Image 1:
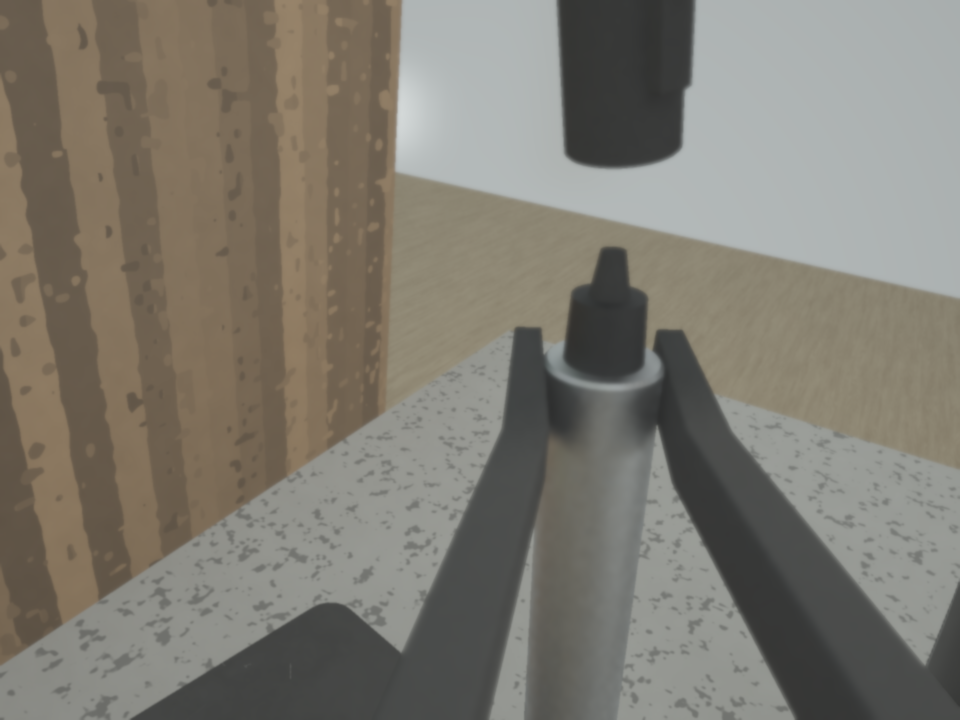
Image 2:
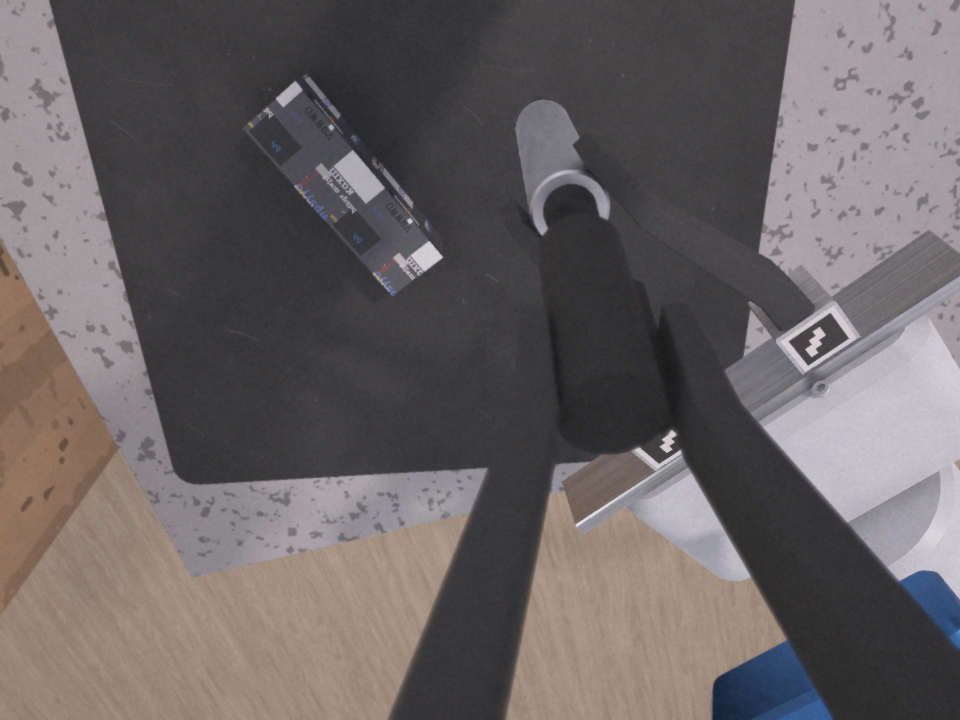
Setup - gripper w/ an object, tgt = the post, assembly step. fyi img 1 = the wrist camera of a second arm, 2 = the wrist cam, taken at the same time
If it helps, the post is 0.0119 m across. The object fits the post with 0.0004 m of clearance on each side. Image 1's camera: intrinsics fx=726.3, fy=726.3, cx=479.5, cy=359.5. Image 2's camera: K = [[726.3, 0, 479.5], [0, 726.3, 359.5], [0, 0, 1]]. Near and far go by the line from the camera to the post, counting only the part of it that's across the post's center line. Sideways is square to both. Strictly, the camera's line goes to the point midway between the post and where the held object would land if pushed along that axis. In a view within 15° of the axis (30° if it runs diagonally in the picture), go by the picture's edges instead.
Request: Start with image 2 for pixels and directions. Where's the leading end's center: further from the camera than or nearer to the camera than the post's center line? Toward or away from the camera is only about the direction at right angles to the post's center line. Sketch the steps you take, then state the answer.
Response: Image 2: leading end at [579, 250], post at [578, 236]
Image 1: leading end at [622, 149], post at [613, 250]
Let g be the gap along the axis, d the offset away from image 2's camera, and s the offset to the right in image 2
s ≈ -0.6 mm
In image 2 it looks 2.4 mm out along the axis: 0.36 g + 0.93 d + 0.01 s = 2.4
In image 1 it looks 13.1 mm out along the axis: 0.96 g - 0.28 d - 0.06 s = 13.1
Solving: g = 12.9 mm, d = -2.4 mm
=> nearer
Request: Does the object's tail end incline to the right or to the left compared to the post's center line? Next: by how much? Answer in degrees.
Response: left, 3°
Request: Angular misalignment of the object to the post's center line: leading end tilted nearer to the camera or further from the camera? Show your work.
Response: Leading end at [579, 250]
30 mm back along its center line: [600, 355]
If it were straight, that would be at [603, 324]
The difference has a component of 30.7 px further from the camera
At about 5.95 px/mm, that's 30.7 / 5.95 = 5.2 mm
Its tail end leans asin(5.2 / 30) = 10° that way, so its leading end points nearer to the camera
=> nearer
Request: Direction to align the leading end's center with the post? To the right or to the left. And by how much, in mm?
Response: right, 0.6 mm
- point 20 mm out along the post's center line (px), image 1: [628, 94]
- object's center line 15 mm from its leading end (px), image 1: [621, 25]
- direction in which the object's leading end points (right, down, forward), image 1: [0.11, 0.83, 0.55]
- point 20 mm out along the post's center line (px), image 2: [591, 275]
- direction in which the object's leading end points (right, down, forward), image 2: [0.00, -0.64, 0.77]
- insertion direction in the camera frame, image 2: [0.01, -0.49, 0.87]
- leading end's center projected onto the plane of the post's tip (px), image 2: [572, 226]
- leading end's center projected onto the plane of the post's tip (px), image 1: [613, 245]
